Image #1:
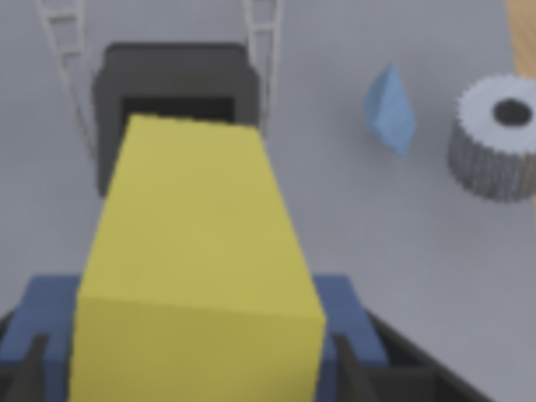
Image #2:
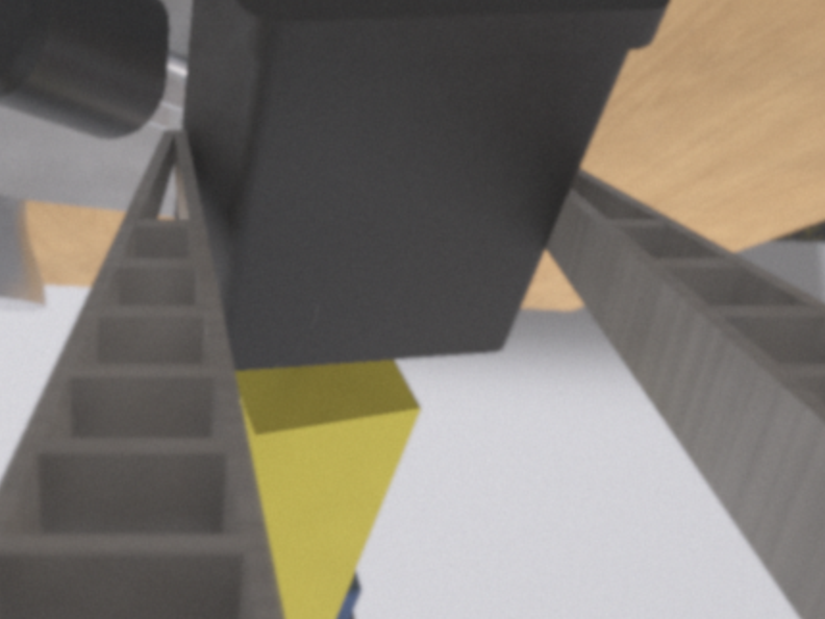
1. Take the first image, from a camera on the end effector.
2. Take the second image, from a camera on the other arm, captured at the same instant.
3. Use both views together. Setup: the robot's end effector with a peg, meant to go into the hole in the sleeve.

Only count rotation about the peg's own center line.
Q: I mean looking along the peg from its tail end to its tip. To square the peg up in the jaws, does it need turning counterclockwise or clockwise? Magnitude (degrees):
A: counterclockwise, 6 deg
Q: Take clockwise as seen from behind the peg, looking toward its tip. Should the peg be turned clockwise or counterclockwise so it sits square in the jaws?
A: counterclockwise
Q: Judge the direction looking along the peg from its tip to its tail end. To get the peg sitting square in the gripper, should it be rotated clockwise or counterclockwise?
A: clockwise
